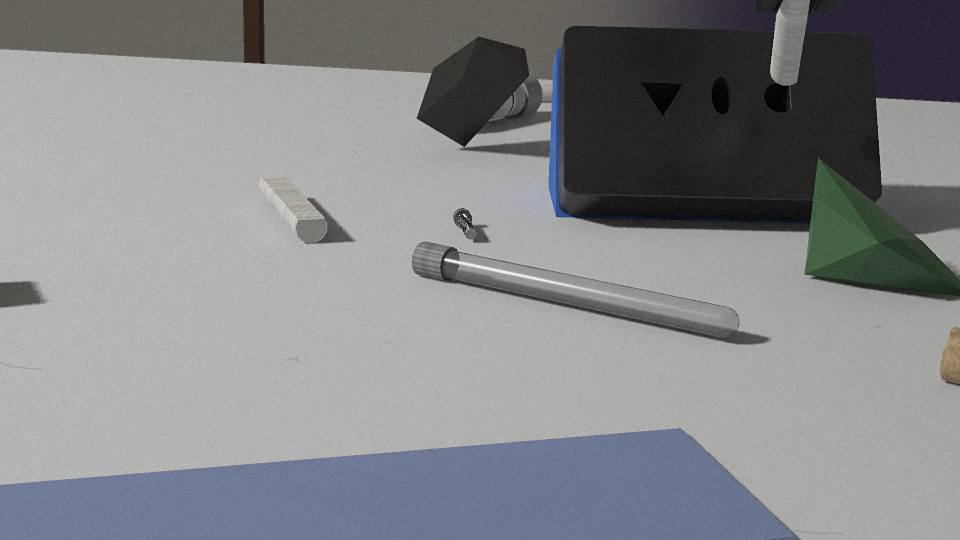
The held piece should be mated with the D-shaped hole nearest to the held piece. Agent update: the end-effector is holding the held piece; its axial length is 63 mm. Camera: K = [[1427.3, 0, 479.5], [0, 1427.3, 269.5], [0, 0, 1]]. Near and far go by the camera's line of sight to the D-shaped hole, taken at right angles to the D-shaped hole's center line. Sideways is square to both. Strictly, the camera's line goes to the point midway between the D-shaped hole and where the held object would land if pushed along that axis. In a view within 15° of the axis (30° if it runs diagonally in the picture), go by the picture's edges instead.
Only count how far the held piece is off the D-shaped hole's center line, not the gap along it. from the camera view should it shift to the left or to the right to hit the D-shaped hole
to the right

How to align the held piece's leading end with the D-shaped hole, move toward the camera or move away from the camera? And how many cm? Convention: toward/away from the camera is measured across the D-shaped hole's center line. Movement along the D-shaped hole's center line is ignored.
Away, 0.26 cm

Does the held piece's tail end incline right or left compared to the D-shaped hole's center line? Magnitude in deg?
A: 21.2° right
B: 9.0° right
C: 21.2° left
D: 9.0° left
D

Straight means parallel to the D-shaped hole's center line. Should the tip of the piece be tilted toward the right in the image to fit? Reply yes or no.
no

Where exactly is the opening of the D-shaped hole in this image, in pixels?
(780,97)

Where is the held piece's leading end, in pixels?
(786,71)

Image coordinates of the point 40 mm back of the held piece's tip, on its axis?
(794,13)

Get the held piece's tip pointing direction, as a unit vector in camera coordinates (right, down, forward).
[0.14, 0.31, 0.94]

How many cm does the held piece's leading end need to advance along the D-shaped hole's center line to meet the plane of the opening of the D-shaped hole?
2.35 cm

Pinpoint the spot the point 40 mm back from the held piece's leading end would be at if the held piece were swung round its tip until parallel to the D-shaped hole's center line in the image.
(817,15)

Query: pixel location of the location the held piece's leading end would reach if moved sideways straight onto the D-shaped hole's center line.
(796,68)

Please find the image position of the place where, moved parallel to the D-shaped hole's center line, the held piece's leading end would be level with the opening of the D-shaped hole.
(770,99)

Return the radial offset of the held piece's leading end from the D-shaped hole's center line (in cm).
0.37 cm
